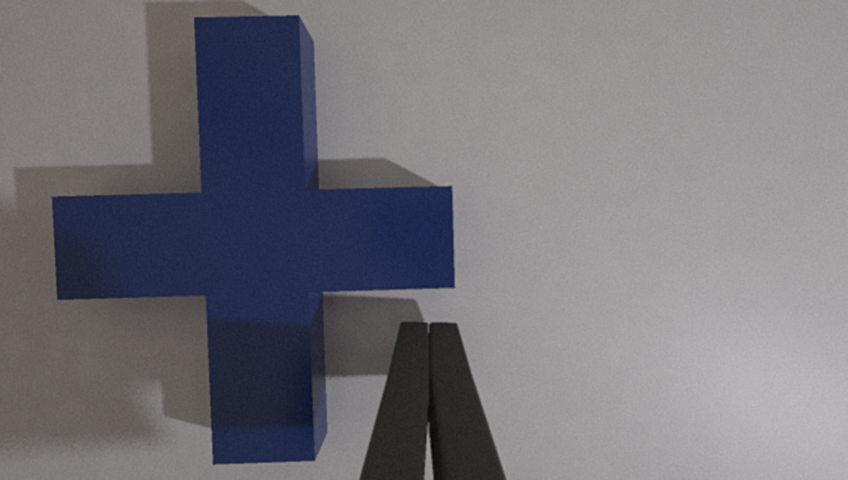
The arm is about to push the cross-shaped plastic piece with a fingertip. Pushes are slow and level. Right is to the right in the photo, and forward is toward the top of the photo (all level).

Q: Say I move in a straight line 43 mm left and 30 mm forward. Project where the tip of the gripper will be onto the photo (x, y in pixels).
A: [286, 254]

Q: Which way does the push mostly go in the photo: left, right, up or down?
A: left

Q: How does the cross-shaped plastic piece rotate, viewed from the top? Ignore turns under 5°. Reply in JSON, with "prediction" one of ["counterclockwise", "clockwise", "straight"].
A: {"prediction": "straight"}

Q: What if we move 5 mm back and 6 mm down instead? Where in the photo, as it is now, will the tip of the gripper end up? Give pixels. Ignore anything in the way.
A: [428, 361]

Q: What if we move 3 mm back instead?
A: [427, 360]
